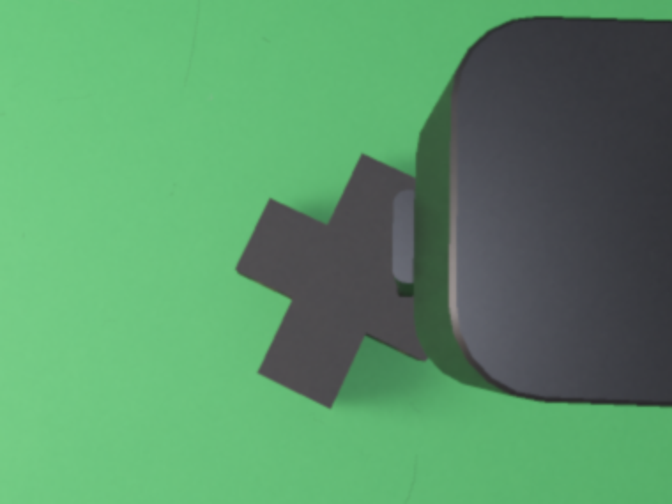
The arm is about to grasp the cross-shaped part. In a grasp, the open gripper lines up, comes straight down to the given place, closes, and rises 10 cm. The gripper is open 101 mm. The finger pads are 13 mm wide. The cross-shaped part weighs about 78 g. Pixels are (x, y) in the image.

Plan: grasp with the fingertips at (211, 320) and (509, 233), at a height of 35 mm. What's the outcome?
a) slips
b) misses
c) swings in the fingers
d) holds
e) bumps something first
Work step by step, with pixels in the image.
Way in: clear.
Between the pads: nothing. They close 9 mm short of it.
Answer: b
